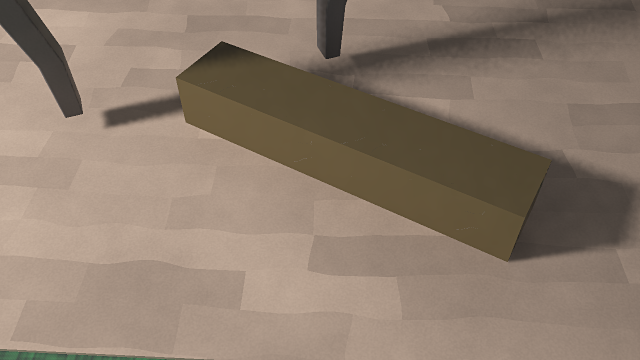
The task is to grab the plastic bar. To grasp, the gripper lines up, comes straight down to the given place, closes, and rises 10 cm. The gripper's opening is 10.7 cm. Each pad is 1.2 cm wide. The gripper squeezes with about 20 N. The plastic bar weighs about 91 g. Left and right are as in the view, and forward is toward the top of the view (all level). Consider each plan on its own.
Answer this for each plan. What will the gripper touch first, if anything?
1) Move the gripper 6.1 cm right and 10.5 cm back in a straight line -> The plastic bar
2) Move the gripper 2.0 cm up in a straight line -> Nothing
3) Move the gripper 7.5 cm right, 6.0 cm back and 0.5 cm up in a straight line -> Nothing
